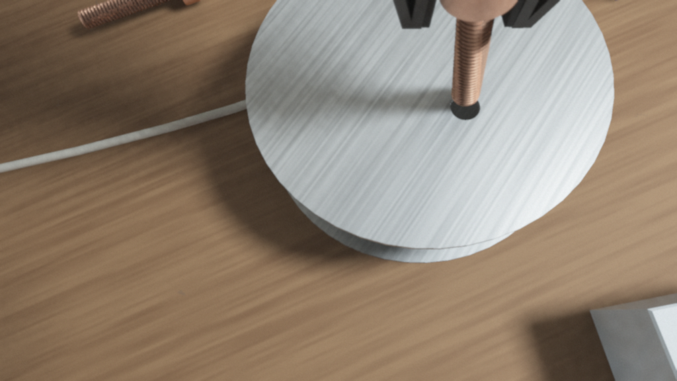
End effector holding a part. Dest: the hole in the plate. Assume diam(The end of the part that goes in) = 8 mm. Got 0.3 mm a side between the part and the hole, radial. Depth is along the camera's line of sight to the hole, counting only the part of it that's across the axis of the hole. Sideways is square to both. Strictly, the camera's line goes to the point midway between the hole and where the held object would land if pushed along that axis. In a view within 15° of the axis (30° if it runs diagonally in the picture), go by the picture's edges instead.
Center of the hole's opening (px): (465, 107)
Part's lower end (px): (465, 94)
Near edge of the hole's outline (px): (460, 119)
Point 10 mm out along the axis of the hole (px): (472, 88)
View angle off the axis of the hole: 30.5 degrees
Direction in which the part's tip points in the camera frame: [0.24, 0.24, 0.94]
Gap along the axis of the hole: 2.6 mm
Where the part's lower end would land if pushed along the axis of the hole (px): (463, 99)
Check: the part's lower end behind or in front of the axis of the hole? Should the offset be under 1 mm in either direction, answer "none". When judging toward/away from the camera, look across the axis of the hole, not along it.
Behind
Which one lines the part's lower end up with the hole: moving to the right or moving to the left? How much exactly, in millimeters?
Right, 1.3 mm
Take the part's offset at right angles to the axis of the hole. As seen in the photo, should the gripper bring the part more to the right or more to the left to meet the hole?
It should bring it more to the right.
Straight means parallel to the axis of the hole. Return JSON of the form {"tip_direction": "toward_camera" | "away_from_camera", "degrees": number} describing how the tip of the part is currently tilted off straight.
{"tip_direction": "away_from_camera", "degrees": 6.0}
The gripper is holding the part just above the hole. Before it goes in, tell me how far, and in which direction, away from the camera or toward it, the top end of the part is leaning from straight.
6.0 degrees, toward the camera
